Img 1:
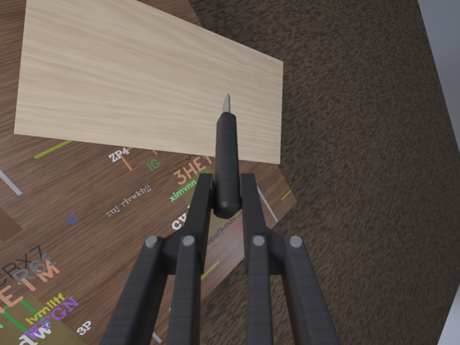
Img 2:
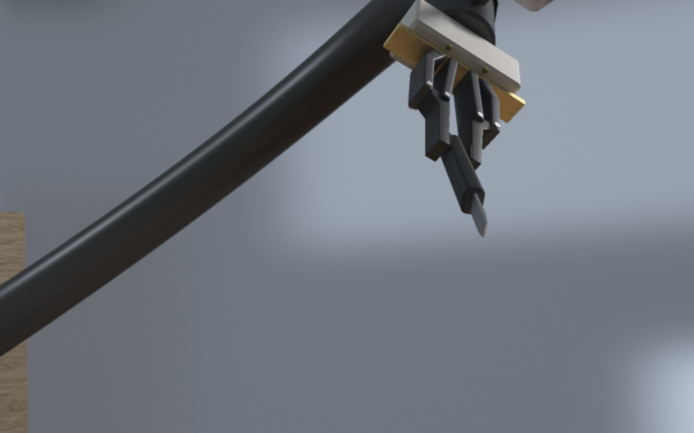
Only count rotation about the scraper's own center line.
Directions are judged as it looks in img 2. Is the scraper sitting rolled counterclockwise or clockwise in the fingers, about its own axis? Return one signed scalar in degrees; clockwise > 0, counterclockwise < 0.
-27
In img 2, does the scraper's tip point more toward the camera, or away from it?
toward
